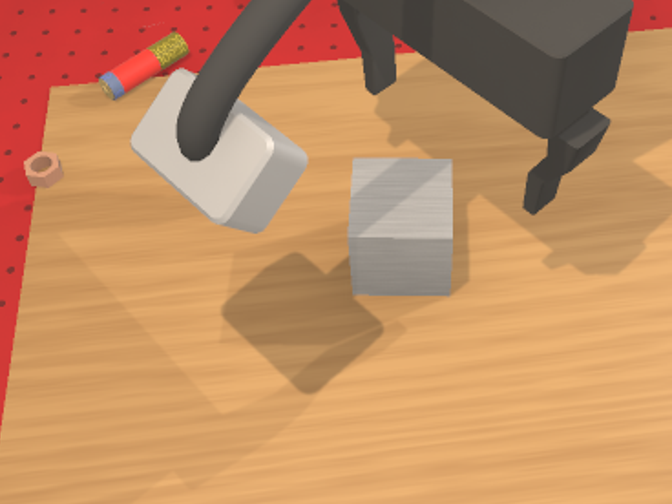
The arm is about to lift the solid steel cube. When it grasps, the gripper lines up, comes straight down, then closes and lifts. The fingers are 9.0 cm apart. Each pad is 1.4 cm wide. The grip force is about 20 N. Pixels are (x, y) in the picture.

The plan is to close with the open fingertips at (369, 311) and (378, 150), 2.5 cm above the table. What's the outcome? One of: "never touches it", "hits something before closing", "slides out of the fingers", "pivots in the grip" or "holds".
holds
